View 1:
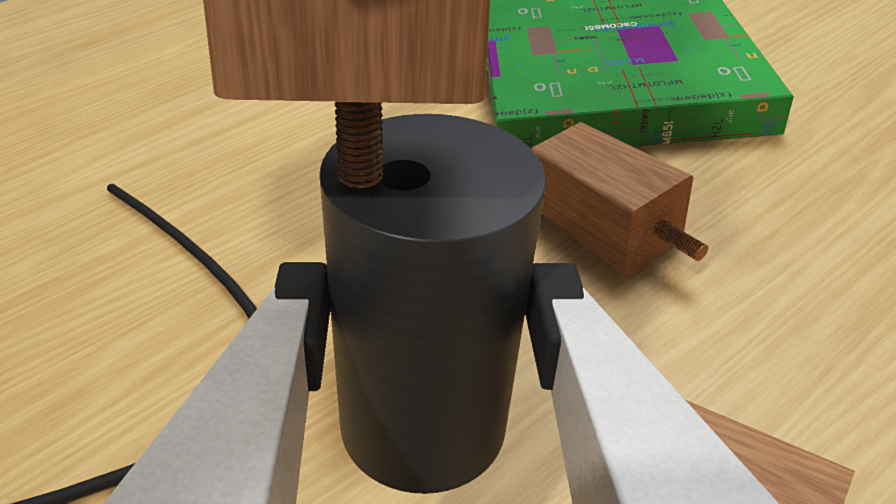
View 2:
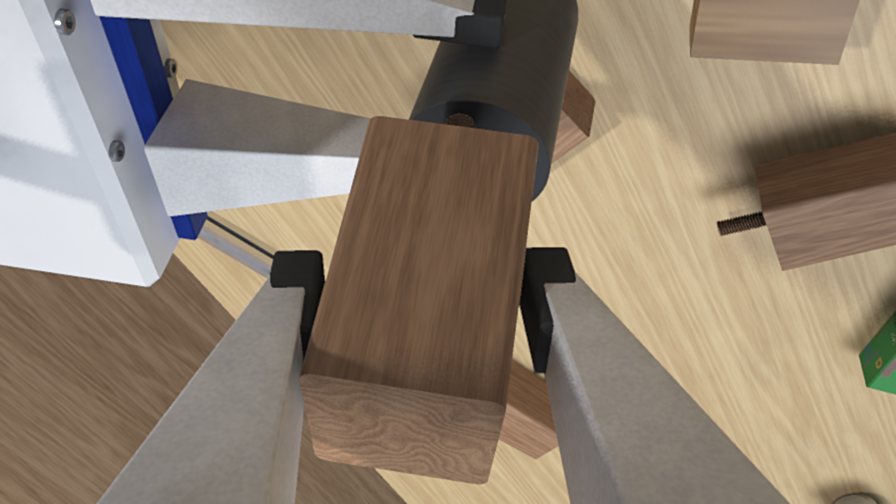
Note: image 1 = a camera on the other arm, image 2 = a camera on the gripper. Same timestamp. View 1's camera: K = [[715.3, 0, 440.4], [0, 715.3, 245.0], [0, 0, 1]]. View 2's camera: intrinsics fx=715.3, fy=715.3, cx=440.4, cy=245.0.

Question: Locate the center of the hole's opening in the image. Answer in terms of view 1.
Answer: (403, 174)

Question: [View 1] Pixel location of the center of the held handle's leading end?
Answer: (360, 177)

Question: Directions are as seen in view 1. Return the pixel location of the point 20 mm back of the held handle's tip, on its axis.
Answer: (356, 26)

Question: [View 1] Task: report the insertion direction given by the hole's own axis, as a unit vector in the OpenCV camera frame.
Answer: [-0.04, 0.77, 0.64]

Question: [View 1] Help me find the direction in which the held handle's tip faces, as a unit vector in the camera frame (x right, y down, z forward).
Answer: [-0.04, 0.82, 0.57]

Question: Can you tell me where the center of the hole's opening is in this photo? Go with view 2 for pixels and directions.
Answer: (468, 146)

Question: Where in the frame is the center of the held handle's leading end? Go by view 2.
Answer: (460, 125)

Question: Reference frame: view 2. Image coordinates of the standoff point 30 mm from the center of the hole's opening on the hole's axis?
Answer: (433, 260)

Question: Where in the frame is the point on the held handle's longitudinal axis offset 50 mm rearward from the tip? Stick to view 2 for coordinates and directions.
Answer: (418, 345)

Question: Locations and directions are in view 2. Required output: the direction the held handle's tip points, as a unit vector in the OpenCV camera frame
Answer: [0.14, -0.76, 0.64]

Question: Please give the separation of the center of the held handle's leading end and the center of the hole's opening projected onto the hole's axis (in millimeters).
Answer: 0.8 mm

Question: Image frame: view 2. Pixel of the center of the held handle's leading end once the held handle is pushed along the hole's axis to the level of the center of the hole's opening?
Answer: (461, 122)

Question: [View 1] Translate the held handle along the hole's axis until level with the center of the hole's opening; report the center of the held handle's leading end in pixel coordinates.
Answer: (360, 182)

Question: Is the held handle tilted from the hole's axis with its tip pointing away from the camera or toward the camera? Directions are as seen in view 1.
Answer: toward

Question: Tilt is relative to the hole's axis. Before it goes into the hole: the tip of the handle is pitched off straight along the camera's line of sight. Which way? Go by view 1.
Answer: Toward the lens

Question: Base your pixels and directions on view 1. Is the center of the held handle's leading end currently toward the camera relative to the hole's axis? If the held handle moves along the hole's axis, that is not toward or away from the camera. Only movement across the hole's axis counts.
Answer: yes

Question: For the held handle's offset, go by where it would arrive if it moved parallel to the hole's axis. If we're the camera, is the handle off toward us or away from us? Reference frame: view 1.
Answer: toward us

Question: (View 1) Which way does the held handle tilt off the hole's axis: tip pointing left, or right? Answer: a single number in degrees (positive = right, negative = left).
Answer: 0

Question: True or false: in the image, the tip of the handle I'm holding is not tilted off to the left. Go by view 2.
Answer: False

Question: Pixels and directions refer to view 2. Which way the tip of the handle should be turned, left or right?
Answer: It should be turned to the right.
